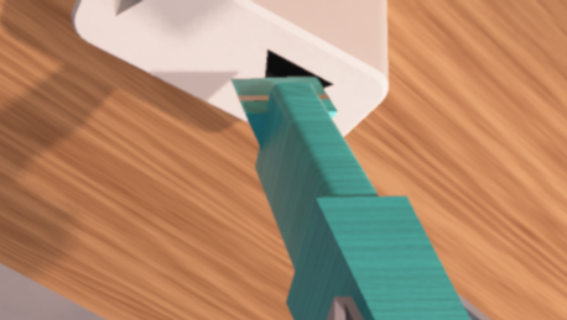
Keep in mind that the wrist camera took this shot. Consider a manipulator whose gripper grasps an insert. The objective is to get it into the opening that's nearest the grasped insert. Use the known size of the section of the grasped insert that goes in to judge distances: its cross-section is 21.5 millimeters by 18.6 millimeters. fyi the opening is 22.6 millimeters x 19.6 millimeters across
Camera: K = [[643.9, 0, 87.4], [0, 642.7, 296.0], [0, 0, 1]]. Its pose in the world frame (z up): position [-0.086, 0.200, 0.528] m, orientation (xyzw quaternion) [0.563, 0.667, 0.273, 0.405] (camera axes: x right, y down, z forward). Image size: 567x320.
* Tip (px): (268, 99)
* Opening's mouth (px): (287, 83)
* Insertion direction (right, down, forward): [0.23, -0.82, 0.52]
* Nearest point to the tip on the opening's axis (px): (280, 140)
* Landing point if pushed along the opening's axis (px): (275, 42)

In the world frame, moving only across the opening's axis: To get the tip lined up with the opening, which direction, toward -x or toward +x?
+x

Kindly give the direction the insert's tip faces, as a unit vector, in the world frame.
[0.25, -0.24, -0.94]

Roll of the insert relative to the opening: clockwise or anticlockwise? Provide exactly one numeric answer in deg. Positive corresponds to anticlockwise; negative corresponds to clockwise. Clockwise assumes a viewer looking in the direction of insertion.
23

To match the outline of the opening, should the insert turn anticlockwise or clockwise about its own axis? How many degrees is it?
Clockwise, 23°

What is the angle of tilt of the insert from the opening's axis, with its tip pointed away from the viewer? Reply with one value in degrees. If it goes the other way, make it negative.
12

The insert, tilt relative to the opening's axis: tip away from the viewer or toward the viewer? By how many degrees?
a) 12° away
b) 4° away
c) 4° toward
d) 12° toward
a

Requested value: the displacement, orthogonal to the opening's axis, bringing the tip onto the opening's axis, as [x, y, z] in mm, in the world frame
[12.3, 6.9, 0.0]

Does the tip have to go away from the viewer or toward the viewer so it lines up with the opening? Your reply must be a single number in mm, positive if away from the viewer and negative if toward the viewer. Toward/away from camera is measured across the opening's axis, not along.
13.3
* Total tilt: 20°
